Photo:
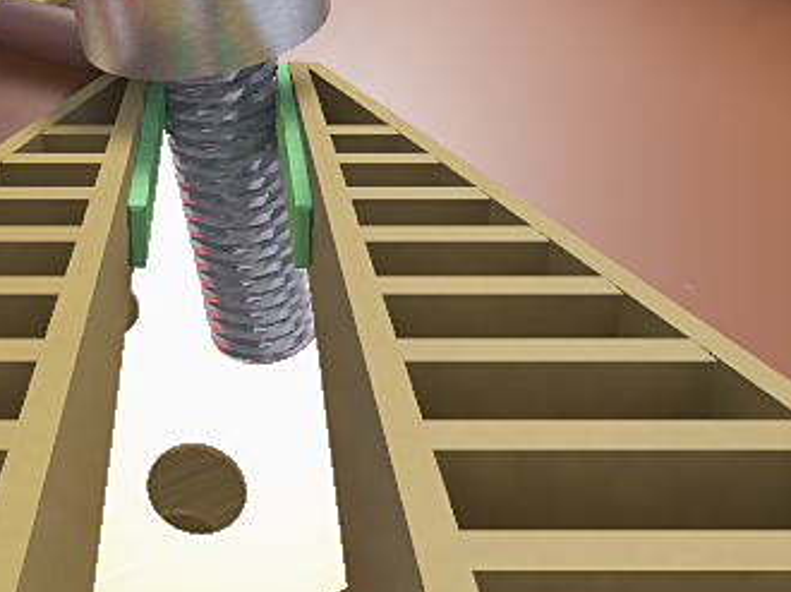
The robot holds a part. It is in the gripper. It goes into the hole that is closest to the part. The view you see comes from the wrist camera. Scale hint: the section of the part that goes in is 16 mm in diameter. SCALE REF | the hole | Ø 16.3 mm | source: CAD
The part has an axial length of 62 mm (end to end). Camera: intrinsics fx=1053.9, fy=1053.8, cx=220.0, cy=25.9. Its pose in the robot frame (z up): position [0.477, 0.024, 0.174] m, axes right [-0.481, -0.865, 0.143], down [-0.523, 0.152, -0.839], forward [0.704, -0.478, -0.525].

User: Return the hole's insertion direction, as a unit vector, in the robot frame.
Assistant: [0.00, 0.00, -1.00]
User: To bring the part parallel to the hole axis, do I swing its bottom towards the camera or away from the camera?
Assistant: Away
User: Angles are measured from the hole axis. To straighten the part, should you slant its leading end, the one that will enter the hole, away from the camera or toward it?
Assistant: away
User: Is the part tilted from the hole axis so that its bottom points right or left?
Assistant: Right
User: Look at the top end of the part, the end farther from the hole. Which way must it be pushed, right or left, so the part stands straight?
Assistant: Right
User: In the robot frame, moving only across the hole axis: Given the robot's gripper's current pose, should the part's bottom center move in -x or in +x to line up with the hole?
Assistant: +x
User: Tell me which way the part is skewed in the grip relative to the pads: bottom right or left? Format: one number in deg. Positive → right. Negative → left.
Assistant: 10
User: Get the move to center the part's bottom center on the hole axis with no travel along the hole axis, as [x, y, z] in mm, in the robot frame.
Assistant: [3.2, 3.4, 0.0]
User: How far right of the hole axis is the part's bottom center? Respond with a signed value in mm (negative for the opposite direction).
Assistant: 4.6
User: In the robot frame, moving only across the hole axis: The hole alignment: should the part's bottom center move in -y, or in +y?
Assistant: +y
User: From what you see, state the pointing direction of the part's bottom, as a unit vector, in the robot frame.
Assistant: [-0.26, -0.20, -0.94]
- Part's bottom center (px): (265, 328)
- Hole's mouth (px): (197, 486)
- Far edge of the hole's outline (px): (207, 444)
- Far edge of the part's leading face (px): (273, 294)
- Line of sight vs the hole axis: 35 deg
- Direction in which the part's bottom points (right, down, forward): [0.17, 0.90, 0.41]
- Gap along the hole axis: 38.6 mm
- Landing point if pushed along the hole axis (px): (225, 495)
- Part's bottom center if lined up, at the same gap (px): (233, 318)
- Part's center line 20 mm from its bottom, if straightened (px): (290, 221)
